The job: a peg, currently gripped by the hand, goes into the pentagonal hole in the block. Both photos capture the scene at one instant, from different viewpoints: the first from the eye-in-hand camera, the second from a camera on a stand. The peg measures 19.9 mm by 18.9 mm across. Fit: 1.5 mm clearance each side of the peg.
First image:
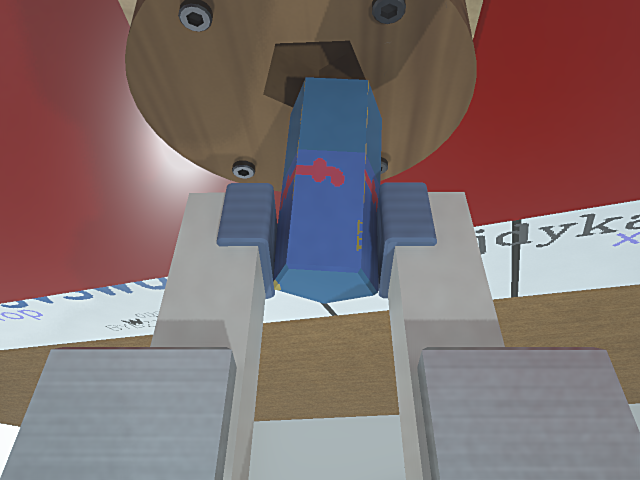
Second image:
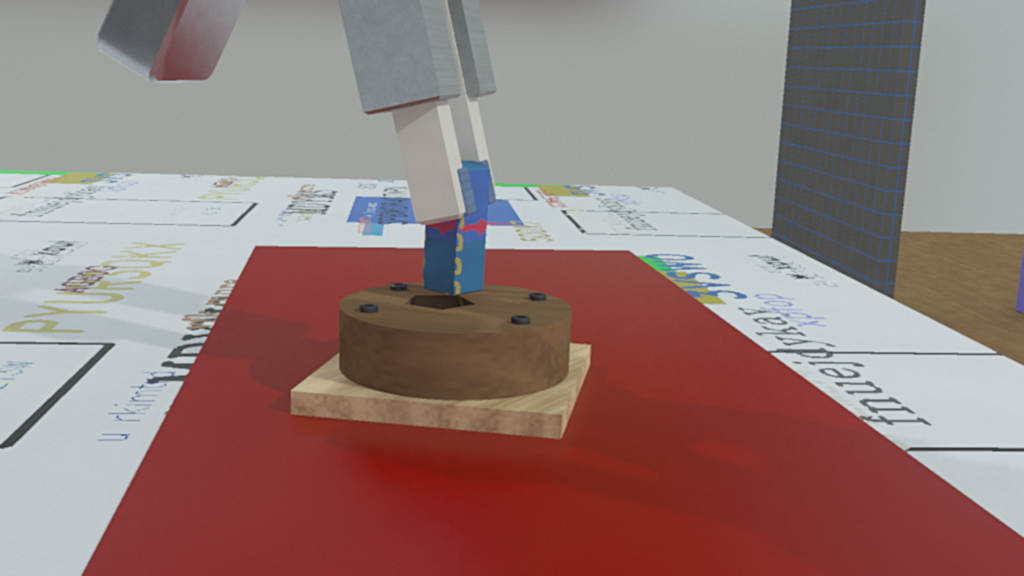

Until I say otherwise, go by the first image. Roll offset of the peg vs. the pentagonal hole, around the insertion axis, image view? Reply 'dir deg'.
cw 2.2

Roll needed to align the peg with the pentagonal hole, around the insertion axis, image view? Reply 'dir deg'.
ccw 2.2

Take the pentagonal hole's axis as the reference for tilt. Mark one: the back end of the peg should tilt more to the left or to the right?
right

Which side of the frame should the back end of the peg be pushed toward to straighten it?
Right

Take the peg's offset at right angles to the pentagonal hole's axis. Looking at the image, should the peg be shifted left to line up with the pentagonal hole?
Yes

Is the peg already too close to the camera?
No

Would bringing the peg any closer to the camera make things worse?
No

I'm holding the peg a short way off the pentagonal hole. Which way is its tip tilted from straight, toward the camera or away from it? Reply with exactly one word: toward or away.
toward

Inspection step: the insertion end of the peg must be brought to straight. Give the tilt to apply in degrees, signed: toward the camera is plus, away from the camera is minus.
-2.6°
